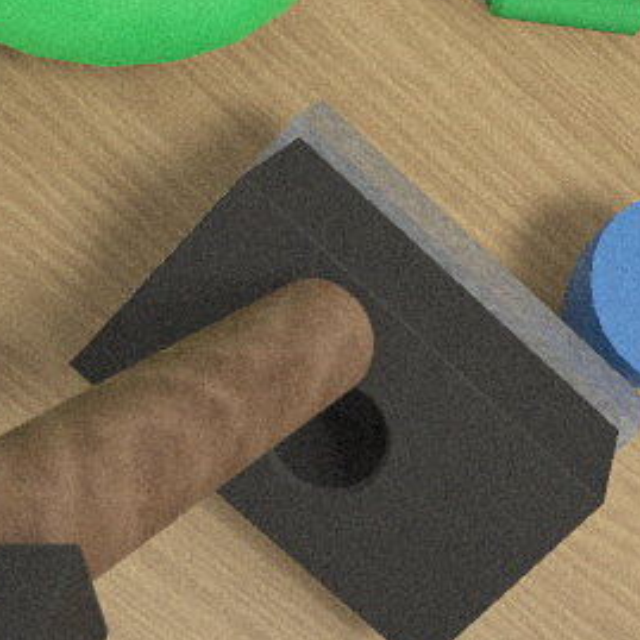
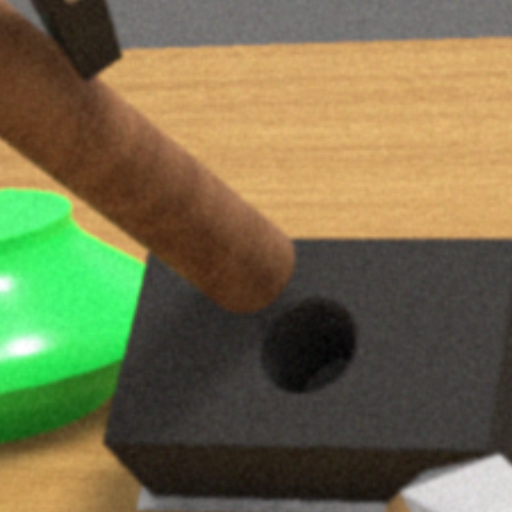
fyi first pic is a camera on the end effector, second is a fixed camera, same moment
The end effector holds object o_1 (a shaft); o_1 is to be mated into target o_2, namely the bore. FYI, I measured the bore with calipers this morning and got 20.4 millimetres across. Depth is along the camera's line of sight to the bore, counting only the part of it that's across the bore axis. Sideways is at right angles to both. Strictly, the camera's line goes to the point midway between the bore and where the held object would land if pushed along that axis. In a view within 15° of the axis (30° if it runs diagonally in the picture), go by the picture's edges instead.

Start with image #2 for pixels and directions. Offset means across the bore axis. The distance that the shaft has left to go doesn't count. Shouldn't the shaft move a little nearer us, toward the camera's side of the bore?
Yes
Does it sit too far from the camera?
Yes.
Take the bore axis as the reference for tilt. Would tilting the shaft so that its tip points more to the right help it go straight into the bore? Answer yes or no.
no
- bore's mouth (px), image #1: [326, 437]
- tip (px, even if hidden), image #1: [320, 335]
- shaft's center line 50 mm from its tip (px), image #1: [126, 458]
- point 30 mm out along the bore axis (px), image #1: [261, 531]
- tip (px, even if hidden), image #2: [254, 270]
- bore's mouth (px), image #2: [305, 346]
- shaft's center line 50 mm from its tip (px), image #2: [121, 164]
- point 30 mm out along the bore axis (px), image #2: [255, 276]
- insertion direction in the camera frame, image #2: [0.23, 0.49, 0.84]
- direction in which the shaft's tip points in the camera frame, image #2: [0.40, 0.42, 0.81]
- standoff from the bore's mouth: 4 mm
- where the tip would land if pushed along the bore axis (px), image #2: [260, 279]
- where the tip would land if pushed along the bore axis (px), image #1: [327, 327]
